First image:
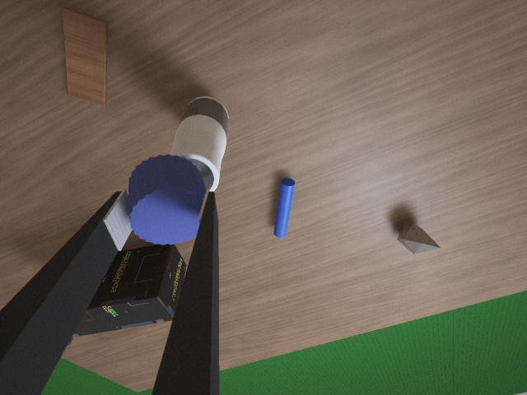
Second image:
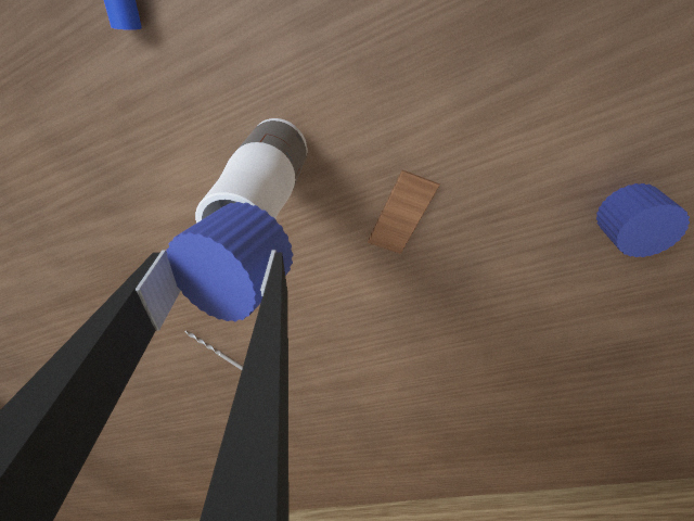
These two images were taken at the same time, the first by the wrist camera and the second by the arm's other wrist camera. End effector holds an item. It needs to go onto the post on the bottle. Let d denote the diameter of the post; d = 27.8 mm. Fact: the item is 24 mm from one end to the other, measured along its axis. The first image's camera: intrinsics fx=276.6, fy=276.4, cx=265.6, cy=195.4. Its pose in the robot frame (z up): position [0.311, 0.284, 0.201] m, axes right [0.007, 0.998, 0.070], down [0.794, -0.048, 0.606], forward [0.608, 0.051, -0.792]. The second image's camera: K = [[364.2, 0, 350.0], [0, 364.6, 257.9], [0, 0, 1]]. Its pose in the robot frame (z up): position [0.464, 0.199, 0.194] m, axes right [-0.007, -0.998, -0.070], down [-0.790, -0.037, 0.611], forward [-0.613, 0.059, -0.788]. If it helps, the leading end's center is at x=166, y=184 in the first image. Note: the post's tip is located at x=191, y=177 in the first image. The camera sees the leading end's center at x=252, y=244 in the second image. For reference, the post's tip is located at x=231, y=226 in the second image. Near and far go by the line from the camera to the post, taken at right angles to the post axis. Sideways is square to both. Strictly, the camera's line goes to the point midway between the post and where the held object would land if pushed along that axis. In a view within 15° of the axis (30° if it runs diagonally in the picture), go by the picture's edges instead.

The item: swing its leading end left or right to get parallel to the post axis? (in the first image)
right

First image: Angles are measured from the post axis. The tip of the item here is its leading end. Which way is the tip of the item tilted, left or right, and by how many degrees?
Left, 18 degrees
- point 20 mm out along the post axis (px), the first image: x=185, y=202
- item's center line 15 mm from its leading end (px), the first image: x=170, y=204
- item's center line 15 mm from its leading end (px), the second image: x=227, y=265
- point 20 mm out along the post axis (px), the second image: x=212, y=258
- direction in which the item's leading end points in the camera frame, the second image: [0.36, -0.50, 0.78]
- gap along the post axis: 8 mm
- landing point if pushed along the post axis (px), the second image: x=258, y=232
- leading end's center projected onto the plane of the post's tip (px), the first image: x=170, y=175
